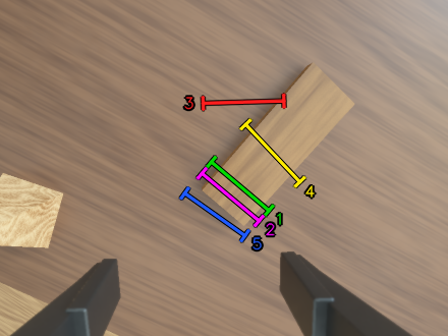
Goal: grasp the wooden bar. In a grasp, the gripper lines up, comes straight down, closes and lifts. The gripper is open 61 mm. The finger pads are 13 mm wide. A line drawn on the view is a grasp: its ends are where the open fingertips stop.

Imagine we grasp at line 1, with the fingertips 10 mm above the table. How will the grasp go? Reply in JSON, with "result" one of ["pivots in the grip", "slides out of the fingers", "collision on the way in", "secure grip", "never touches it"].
{"result": "secure grip"}
